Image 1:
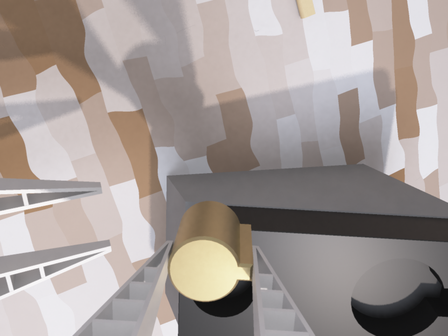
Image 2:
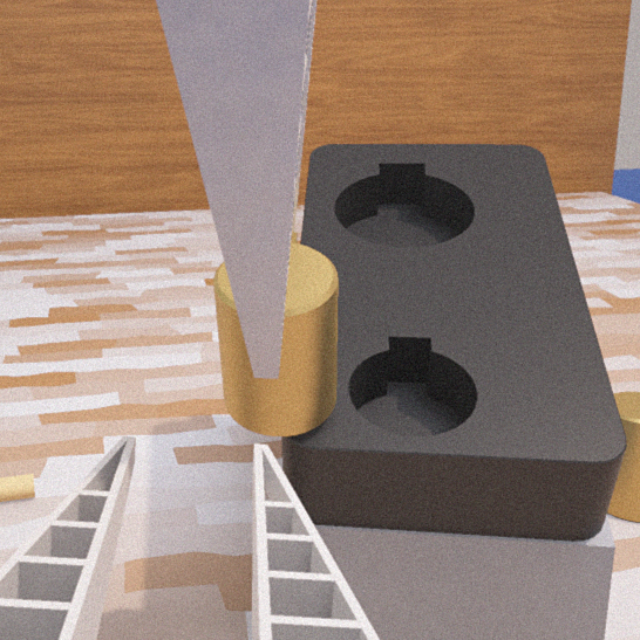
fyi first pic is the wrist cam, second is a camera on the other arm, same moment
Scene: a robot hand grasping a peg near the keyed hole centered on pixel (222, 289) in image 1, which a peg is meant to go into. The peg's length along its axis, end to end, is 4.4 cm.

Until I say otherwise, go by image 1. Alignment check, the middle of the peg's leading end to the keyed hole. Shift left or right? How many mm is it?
right, 10 mm

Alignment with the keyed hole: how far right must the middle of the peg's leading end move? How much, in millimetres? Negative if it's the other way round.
+10

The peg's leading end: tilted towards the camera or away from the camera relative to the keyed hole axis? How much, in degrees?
0.0 degrees

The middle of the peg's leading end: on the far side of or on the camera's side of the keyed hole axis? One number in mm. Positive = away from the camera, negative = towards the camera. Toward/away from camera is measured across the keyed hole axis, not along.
-36

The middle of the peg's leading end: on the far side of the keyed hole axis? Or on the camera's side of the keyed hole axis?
camera's side

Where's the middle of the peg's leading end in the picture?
(210, 228)

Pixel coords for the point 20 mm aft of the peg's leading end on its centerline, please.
(207, 245)

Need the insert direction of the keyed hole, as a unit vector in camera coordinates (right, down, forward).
[0.03, -0.29, 0.96]

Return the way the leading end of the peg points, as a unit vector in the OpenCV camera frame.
[0.03, -0.29, 0.96]

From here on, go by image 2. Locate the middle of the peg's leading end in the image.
(280, 398)

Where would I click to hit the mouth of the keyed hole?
(412, 389)

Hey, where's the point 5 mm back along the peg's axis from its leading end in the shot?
(279, 385)

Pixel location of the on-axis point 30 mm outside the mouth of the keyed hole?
(419, 307)

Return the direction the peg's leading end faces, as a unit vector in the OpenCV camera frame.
[0.07, 0.79, 0.61]

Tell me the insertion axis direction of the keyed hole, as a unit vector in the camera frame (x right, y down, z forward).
[0.07, 0.79, 0.61]

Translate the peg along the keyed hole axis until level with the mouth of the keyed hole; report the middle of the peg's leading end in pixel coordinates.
(280, 404)

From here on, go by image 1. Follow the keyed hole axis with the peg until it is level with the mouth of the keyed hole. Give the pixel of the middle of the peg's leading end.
(210, 226)

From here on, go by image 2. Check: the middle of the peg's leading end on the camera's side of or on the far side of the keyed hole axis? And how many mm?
camera's side, 8 mm

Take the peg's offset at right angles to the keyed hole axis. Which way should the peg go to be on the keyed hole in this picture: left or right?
right

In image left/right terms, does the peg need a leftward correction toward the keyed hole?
No
